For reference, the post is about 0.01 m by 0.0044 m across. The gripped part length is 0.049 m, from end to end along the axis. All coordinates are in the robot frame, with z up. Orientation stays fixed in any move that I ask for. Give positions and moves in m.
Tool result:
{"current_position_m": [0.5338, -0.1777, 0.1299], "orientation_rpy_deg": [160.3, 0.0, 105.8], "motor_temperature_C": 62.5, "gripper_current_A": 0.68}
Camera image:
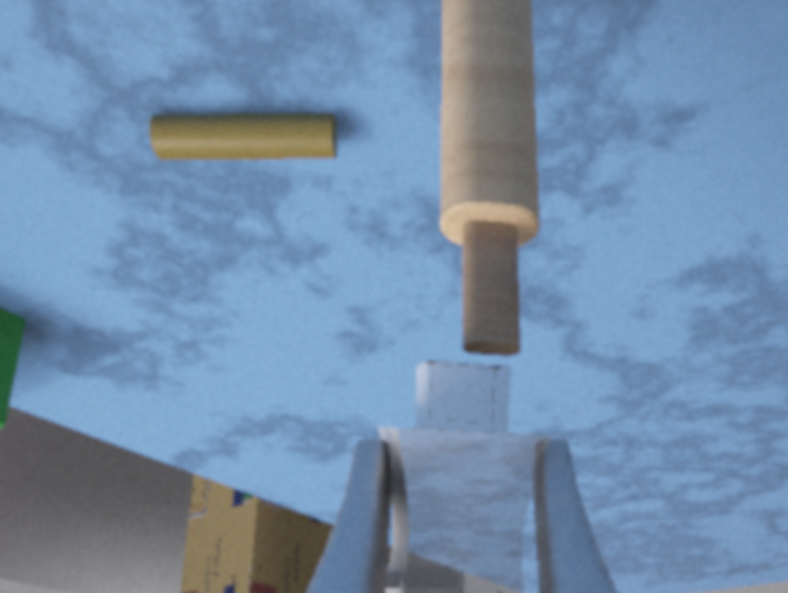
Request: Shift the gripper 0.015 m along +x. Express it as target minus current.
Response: [0.0150, 0.0000, 0.0000]

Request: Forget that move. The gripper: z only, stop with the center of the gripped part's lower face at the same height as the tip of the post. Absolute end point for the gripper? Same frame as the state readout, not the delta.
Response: [0.5338, -0.1777, 0.1266]
